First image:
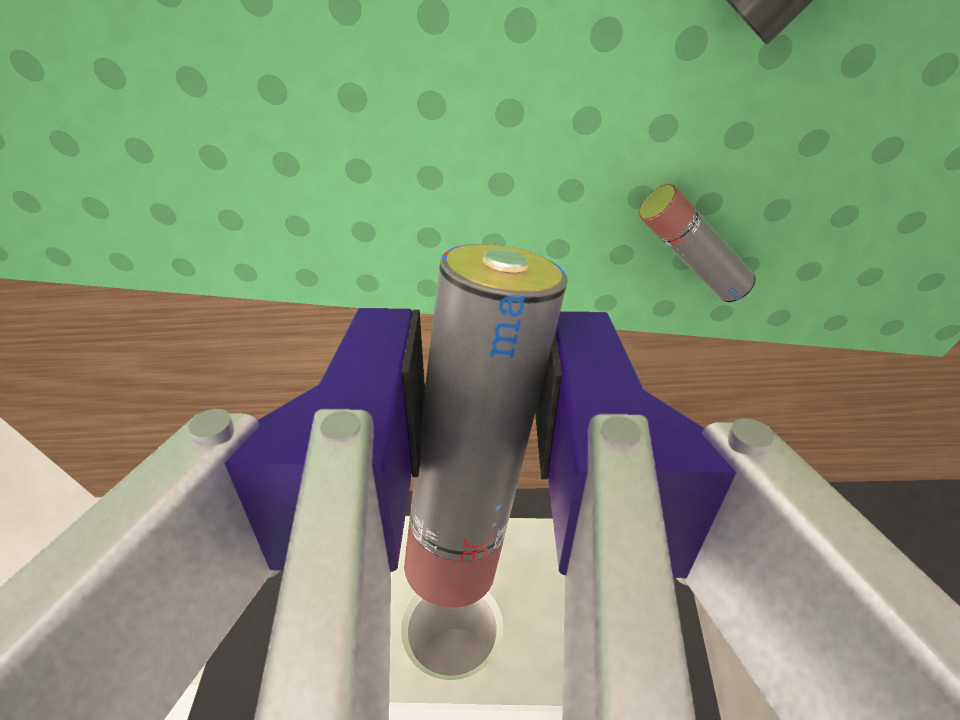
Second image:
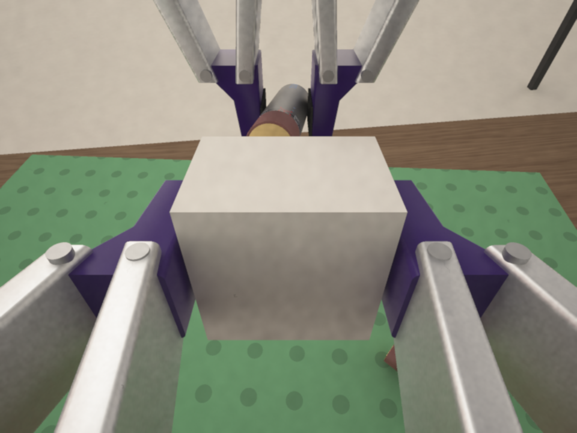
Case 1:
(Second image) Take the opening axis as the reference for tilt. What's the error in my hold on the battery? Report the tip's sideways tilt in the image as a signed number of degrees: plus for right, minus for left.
-8.6°
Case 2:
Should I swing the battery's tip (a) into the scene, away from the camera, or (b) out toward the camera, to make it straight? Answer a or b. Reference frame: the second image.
a
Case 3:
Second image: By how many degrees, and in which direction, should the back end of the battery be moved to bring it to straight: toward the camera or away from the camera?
7.1°, toward the camera
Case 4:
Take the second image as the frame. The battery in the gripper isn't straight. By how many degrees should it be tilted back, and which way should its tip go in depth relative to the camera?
7.1°, tip away from the camera
